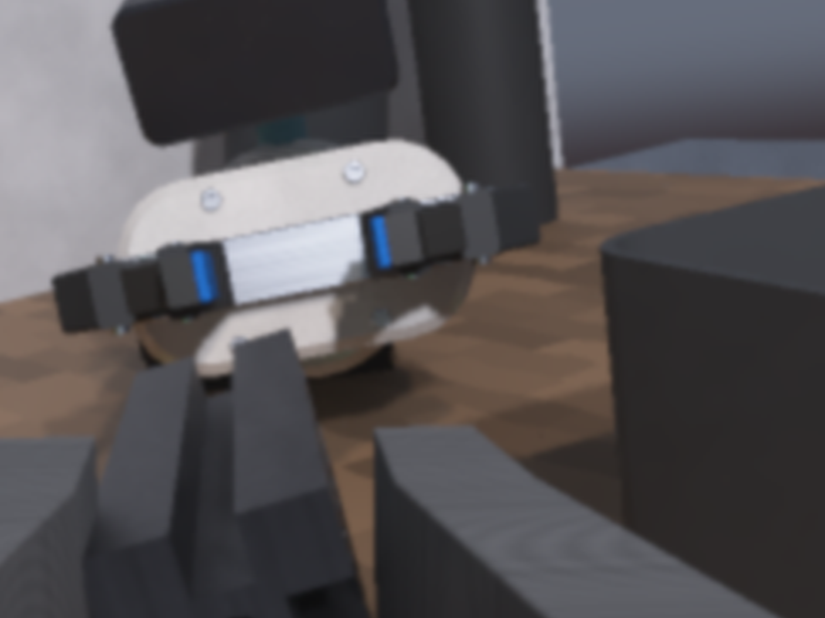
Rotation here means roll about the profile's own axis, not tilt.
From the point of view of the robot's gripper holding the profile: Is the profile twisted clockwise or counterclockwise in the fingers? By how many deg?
counterclockwise, 15°
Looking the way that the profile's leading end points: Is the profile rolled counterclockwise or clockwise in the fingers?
counterclockwise
